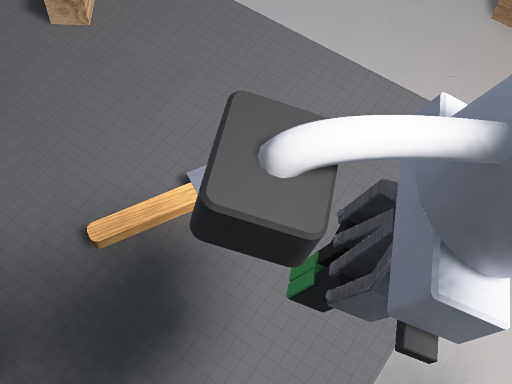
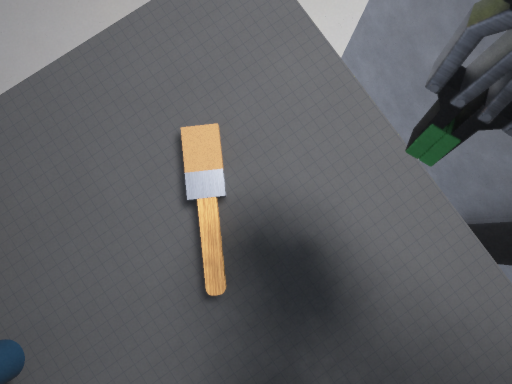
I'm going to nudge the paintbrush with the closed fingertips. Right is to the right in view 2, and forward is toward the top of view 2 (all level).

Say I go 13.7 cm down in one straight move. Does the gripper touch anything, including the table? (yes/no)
yes
